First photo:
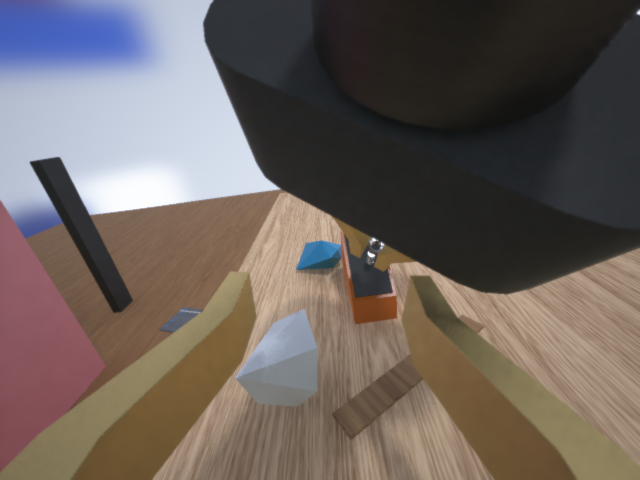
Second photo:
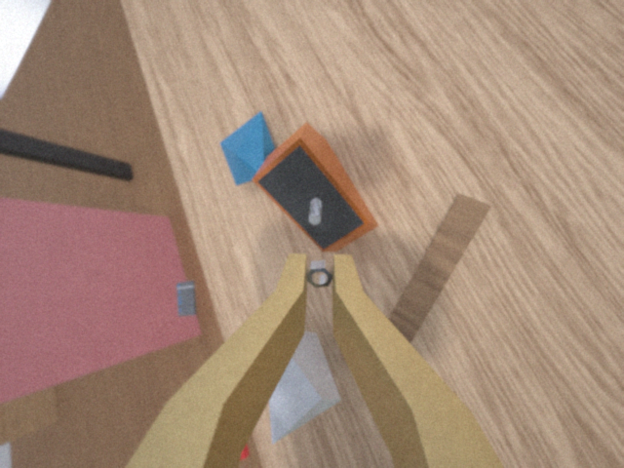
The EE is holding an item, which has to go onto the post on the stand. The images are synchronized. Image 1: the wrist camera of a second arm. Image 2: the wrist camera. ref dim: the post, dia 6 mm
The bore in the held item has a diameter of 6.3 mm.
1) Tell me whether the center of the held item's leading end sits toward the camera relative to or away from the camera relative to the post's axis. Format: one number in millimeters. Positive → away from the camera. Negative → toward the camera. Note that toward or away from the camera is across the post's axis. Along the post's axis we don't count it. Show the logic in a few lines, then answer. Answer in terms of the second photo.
The second photo: leading end at (320, 269), post at (314, 219)
The first photo: leading end at (375, 248), post at (371, 253)
Let g be the gap along the axis, d the offset away from the second photo's camera, and s the offset to the right in the second photo
s ≈ 3.5 mm
In the second photo it looks 19.7 mm out along the axis: 0.49 g + 0.87 d - 0.02 s = 19.7
In the first photo it looks 3.9 mm out along the axis: 0.36 g - 0.89 d - 0.28 s = 3.9
Solving: g = 29.1 mm, d = 6.3 mm
So: 6.3
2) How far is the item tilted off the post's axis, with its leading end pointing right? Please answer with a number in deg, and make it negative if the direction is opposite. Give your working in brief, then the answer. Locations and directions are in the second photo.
Leading end at (320, 269)
10 mm back along its center line: (319, 287)
If it were straight, that would be at (319, 287)
The difference has a component of 0.4 px left
At about 2.71 px/mm, that's 0.4 / 2.71 = 0.1 mm
Its back end leans asin(0.1 / 10) = 1° that way, so its leading end points right
So: 1
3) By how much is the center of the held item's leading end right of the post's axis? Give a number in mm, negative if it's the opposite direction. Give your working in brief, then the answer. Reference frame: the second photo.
Leading end at (320, 269), post at (314, 219)
Gap along the axis ≈ 29.1 mm
Pushed straight on, it lands at (321, 231)
Its miss has a component of 7.1 px right
Scale that way ≈ 2.03 px/mm
Offset = 7.1 / 2.03 = 3.5 mm
So: 3.5
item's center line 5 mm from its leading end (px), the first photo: (376, 245)
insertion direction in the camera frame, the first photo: [0.06, 0.38, 0.92]
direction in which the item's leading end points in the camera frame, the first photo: [0.08, 0.38, 0.92]
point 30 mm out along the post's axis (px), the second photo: (311, 257)
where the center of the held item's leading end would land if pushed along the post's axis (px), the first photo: (371, 262)
